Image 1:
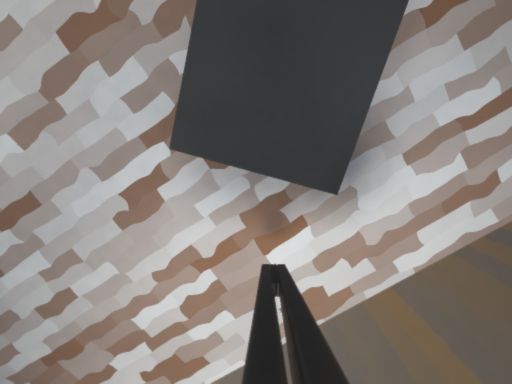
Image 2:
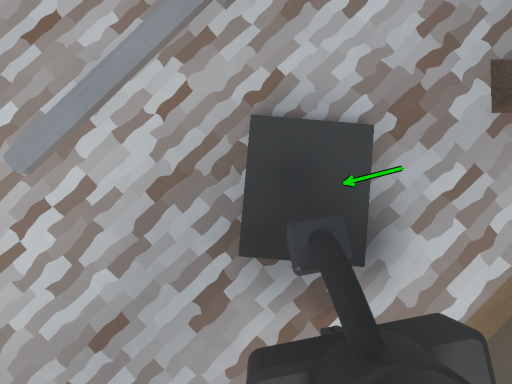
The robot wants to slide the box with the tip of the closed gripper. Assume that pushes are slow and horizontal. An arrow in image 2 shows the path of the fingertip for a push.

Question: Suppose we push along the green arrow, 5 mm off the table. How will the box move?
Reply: It slides along with almost no turn.
